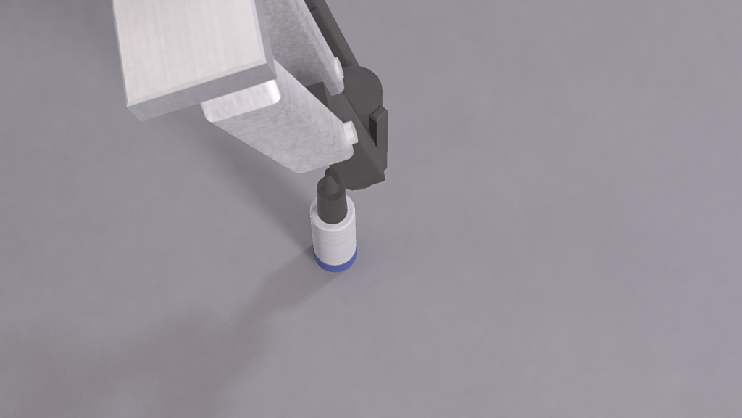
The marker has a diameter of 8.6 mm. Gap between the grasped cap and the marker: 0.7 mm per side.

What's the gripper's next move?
Shift the grasped cap 6.8 mm left and 1.3 mm away from the camera. Then guide it straight on.
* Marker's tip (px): (329, 172)
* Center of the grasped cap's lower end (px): (355, 167)
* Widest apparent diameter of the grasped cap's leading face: 52 px
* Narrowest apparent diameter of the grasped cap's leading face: 46 px
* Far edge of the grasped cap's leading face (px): (354, 143)
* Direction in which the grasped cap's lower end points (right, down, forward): [0.00, 0.41, 0.91]
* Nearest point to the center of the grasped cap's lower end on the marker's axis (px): (329, 163)
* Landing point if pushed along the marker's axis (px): (355, 175)
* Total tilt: 0°
